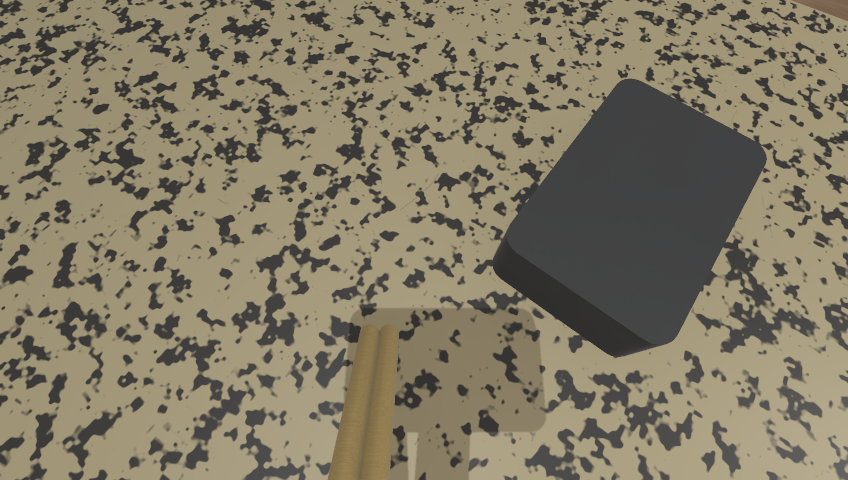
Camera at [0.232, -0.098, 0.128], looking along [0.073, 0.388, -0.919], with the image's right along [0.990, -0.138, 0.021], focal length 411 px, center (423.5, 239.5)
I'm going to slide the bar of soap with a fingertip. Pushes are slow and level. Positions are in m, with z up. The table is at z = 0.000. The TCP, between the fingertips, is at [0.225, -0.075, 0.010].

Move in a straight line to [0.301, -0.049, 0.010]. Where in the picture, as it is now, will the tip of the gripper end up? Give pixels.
[609, 220]

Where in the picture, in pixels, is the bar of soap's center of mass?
[624, 210]

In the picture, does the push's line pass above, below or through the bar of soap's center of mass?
Through it

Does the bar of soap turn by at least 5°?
No
